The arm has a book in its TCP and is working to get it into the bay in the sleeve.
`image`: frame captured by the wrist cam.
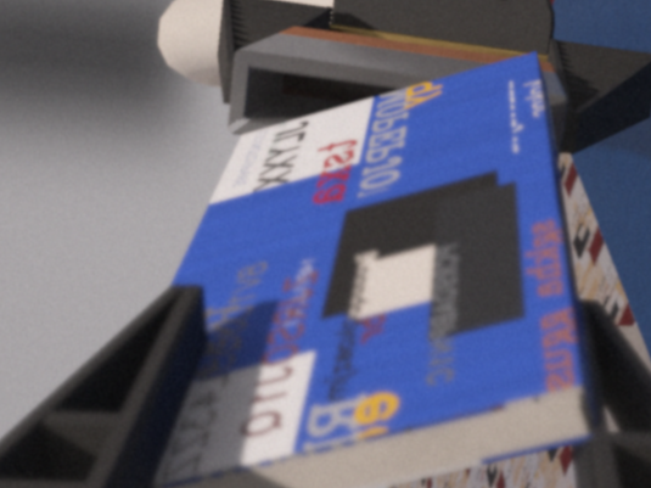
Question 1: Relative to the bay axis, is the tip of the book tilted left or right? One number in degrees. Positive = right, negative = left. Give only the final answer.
-1

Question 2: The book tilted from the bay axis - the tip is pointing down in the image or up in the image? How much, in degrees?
Up, 15°

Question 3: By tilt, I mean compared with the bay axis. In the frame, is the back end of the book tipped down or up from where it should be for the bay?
down

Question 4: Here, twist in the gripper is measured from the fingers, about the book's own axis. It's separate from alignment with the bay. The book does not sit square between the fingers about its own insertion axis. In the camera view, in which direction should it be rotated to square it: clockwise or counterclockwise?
Clockwise

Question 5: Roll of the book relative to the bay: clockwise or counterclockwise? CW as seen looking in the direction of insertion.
Counterclockwise

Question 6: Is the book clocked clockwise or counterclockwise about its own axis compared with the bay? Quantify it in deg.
Counterclockwise, 25°

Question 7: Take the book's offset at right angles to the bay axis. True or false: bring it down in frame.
True

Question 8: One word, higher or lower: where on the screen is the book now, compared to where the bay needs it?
higher
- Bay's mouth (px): x=396, y=115
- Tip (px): x=392, y=111
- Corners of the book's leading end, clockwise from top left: x=242, y=134, x=536, y=50, x=547, y=87, x=257, y=168
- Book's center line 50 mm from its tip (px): x=365, y=258
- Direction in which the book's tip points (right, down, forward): [0.01, -0.42, 0.91]

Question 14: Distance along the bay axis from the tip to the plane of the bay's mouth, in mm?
Hard to tell from nearly end-on: probably 0 to 19 mm. A side view would settle it.
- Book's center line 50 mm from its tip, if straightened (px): x=356, y=170
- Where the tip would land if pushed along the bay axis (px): x=400, y=99
